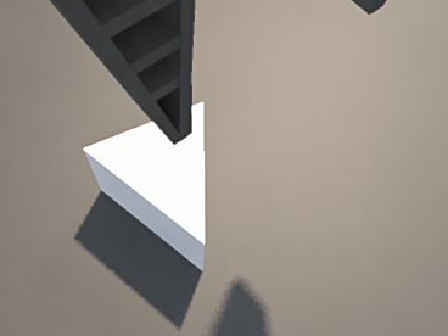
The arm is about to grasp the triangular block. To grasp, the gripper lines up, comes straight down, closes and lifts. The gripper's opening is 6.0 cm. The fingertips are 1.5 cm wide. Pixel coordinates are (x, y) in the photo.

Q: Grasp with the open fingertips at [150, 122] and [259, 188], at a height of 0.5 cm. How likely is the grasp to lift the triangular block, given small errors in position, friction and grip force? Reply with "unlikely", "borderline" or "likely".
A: borderline
